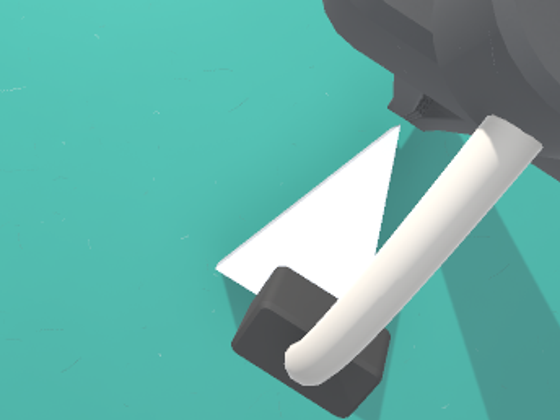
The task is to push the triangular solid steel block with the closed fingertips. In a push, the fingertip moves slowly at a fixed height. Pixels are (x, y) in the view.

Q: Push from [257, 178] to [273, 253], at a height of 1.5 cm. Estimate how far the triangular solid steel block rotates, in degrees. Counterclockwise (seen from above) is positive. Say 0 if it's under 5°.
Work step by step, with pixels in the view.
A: In the view, it goes mostly down.
The center of mass is at [321, 246].
The push's line passes left of the center of mass.
Pushing down, left of the center of mass, turns it counterclockwise.
Answer: 25
